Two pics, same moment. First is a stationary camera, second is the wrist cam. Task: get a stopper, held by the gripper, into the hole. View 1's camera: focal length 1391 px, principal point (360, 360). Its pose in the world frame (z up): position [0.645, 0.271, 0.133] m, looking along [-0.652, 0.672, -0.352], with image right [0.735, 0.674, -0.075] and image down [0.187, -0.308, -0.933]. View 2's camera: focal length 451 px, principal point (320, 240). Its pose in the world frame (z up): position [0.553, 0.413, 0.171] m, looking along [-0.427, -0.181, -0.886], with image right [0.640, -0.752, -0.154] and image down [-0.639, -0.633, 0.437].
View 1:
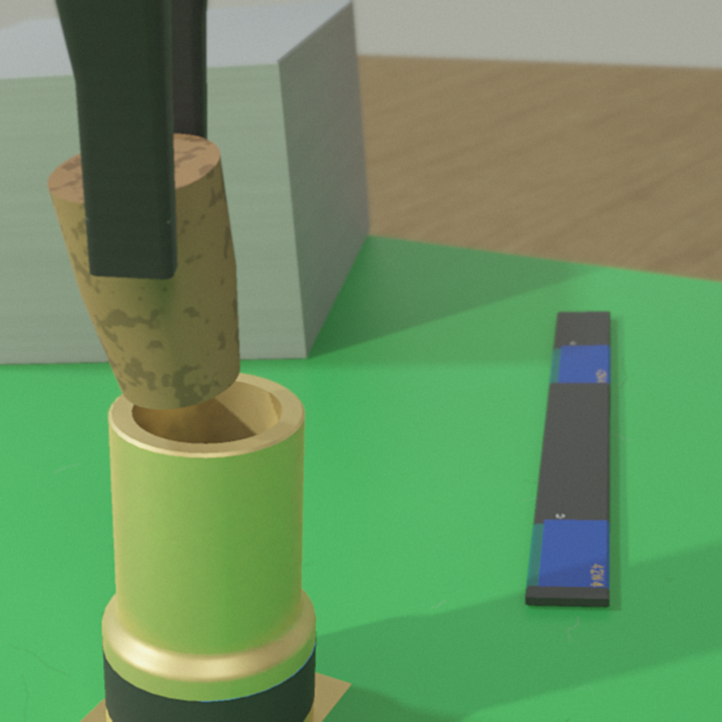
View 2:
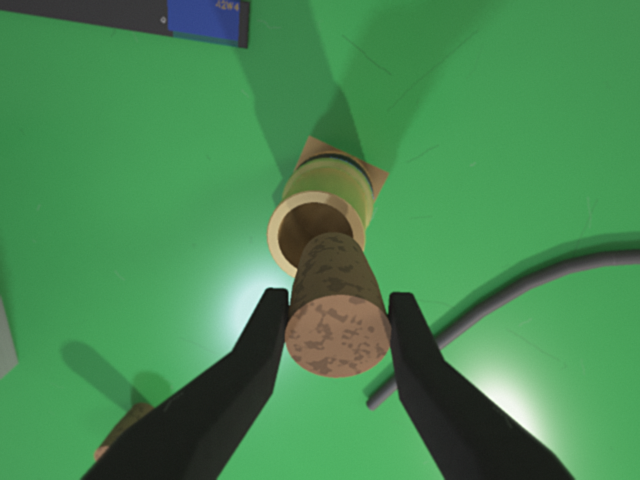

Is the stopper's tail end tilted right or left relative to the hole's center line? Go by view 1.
Left
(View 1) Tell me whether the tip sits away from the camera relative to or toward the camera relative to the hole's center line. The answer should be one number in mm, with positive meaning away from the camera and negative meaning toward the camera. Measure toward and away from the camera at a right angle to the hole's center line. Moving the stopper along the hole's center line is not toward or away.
-5.2
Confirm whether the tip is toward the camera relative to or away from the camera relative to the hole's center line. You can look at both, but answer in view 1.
Toward
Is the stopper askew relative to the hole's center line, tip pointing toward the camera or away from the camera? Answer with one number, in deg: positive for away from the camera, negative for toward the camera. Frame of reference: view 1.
6
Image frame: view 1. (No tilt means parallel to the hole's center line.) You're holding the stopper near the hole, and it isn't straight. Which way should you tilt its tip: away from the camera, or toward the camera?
toward
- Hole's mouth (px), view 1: (207, 409)
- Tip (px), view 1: (180, 376)
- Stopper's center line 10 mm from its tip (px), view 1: (167, 314)
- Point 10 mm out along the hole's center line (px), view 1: (206, 347)
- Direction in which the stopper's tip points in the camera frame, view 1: [0.12, 0.86, 0.50]
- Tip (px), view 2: (332, 259)
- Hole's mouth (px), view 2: (315, 239)
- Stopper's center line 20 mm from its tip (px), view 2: (335, 304)
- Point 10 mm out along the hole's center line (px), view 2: (310, 251)
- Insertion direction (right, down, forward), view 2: [0.11, -0.34, 0.93]
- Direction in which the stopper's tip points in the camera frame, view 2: [-0.01, -0.48, 0.88]
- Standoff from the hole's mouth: 7.7 mm
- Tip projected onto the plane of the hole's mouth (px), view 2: (334, 249)
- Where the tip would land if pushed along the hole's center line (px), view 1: (181, 425)
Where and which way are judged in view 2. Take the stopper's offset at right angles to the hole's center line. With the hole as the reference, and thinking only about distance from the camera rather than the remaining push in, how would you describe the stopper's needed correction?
Closer to the camera
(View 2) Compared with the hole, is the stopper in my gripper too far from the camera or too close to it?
It's too far from the camera.
